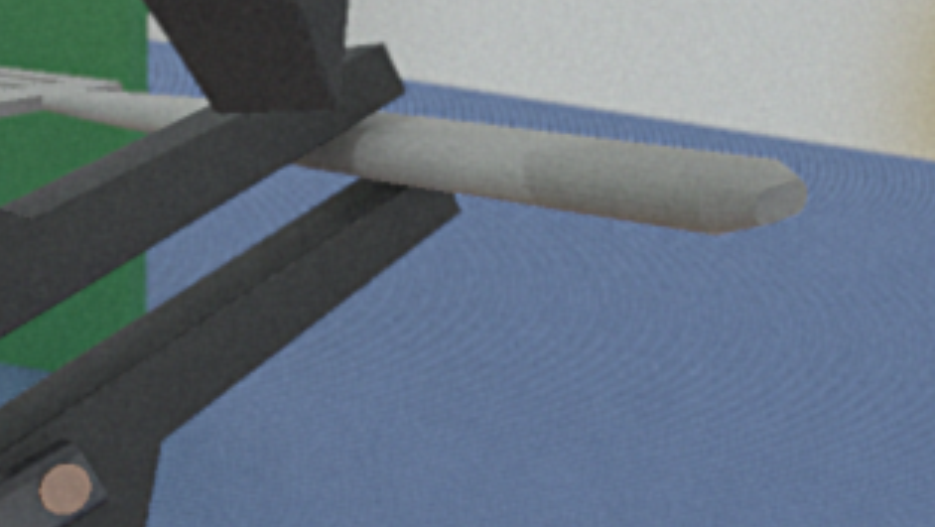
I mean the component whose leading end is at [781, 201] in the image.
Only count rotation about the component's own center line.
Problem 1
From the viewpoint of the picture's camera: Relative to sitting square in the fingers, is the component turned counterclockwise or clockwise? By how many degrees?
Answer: Clockwise, 18°

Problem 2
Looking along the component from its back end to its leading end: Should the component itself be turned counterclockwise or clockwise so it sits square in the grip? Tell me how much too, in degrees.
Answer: Clockwise, 18°

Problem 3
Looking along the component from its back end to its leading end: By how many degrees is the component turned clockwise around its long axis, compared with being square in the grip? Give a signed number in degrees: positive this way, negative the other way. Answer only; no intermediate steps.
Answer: -18

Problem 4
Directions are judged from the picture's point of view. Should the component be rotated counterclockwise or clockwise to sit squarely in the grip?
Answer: Counterclockwise
